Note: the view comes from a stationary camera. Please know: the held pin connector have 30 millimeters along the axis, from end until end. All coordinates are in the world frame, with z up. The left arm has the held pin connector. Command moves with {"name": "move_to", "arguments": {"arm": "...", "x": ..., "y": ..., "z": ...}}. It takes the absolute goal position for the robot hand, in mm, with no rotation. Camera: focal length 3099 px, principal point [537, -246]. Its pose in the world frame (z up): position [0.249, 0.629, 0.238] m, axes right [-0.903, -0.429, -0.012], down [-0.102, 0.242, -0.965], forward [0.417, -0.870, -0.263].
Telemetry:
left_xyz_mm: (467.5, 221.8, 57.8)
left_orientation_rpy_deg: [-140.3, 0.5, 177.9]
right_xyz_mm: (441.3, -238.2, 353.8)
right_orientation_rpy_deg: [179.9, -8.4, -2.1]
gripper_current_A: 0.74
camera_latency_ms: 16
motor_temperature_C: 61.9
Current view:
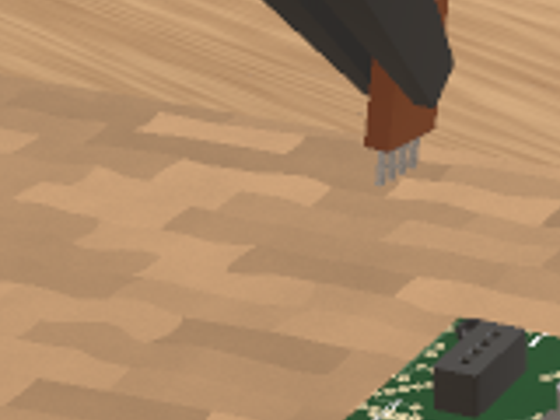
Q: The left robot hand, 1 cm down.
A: {"name": "move_to", "arguments": {"arm": "left", "x": 467.5, "y": 221.8, "z": 47.8}}
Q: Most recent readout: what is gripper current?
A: 0.74 A
